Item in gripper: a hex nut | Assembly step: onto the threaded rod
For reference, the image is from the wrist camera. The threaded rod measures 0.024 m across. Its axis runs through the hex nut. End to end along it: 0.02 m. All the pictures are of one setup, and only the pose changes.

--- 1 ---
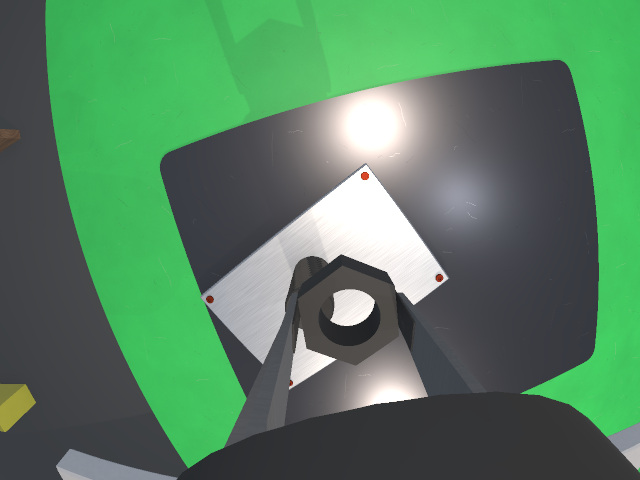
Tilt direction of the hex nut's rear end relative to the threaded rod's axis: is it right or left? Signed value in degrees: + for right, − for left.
-1

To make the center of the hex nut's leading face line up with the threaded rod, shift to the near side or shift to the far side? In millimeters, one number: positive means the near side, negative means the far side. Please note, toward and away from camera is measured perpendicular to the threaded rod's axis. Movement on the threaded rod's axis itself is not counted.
-4.6

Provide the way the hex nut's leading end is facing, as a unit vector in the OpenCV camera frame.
[0.02, -0.17, 0.98]

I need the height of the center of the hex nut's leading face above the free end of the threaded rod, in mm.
3.0 mm

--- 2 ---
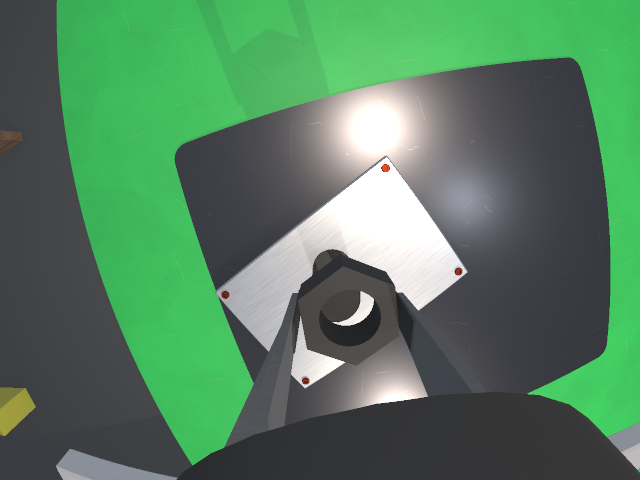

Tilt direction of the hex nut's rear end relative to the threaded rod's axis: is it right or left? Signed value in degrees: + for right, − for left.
0

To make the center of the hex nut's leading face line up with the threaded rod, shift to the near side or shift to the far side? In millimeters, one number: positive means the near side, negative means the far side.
+1.3

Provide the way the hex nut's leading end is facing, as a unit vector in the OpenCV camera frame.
[0.00, -0.19, 0.98]

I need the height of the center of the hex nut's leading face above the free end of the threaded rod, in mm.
0.2 mm

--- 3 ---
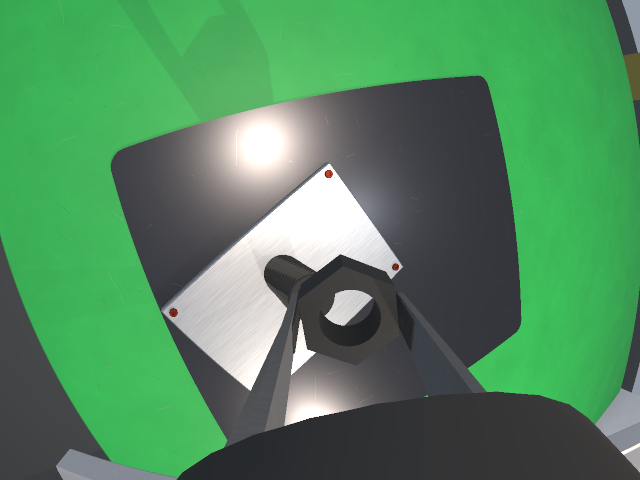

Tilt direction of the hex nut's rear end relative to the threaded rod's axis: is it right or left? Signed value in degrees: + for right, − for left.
-21

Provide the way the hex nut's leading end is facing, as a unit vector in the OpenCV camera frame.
[0.00, -0.19, 0.98]

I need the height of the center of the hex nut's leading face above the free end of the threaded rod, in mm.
8.7 mm

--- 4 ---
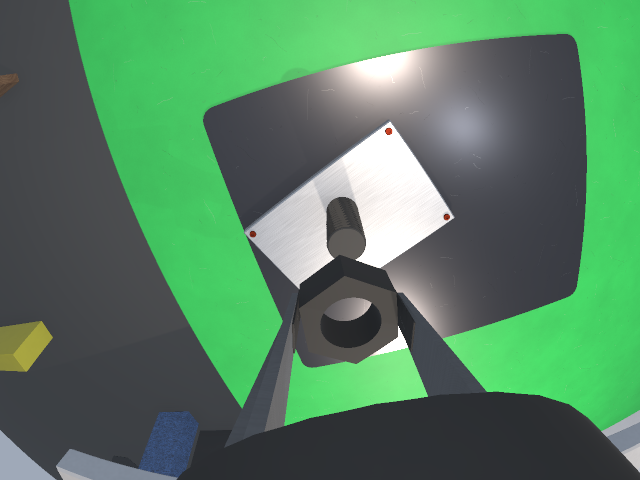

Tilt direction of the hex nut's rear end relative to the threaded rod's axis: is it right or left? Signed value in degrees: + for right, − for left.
+4

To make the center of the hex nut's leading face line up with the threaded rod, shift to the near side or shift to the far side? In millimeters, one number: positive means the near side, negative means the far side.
-1.2

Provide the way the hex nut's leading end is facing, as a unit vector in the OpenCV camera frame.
[-0.05, -0.35, 0.93]

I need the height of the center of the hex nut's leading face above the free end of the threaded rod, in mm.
54.0 mm

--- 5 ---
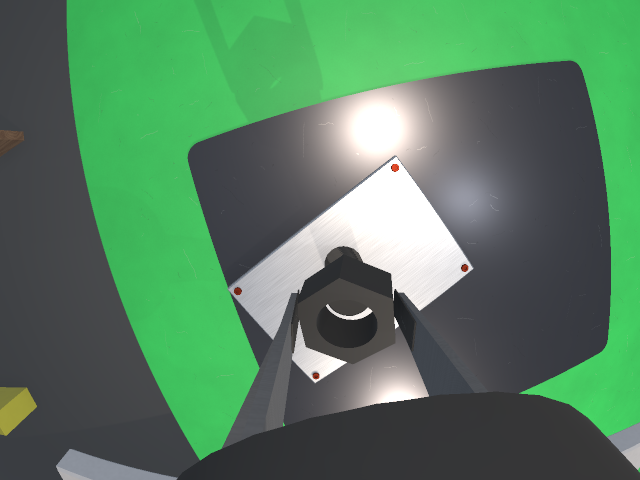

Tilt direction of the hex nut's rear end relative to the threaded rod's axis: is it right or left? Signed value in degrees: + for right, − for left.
-11

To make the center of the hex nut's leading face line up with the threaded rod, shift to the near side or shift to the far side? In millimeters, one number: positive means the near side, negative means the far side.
-0.3

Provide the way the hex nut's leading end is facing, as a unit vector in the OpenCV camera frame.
[0.14, -0.40, 0.91]

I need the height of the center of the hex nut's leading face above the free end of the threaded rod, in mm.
5.9 mm

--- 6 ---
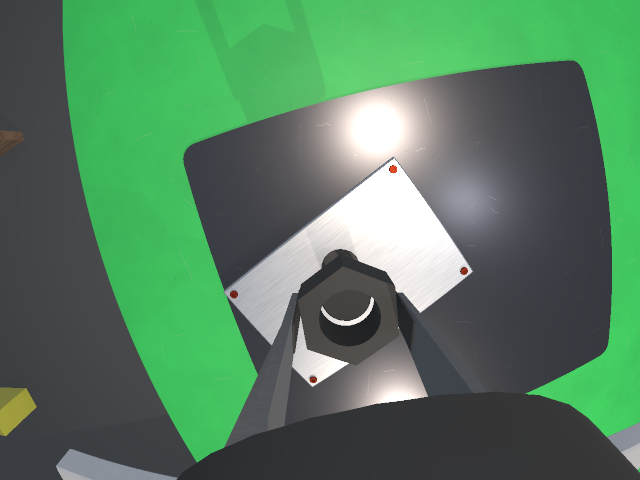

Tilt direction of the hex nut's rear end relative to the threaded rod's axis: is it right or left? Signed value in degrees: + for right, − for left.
0

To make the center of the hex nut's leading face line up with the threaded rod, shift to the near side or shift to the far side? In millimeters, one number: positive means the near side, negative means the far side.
0.0

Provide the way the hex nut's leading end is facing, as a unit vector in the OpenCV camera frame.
[0.00, -0.19, 0.98]

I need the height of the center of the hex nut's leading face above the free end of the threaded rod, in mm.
2.7 mm

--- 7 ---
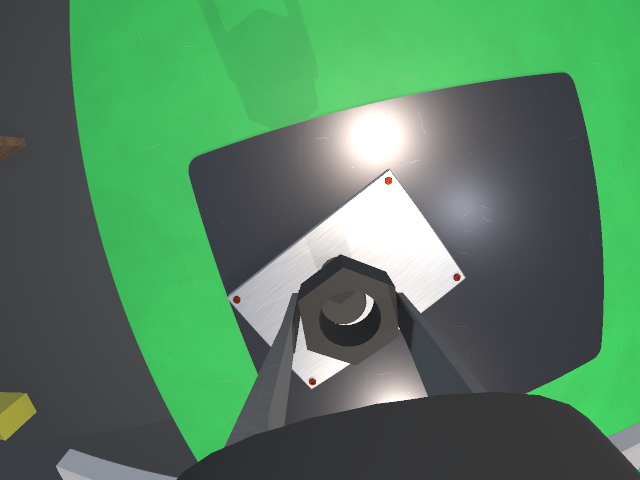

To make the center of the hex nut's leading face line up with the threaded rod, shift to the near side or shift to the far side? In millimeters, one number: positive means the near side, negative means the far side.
-5.5

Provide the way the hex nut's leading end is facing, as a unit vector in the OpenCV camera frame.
[-0.01, -0.21, 0.98]

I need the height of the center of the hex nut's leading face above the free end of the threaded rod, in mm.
12.0 mm

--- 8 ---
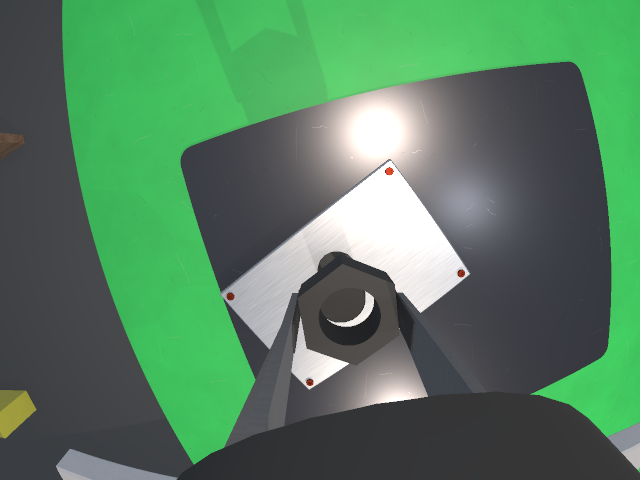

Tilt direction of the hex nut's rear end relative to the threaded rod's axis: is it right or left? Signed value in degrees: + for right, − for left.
0

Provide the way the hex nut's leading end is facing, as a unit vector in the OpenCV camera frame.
[0.01, -0.14, 0.99]

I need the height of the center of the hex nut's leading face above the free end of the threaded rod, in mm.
2.2 mm
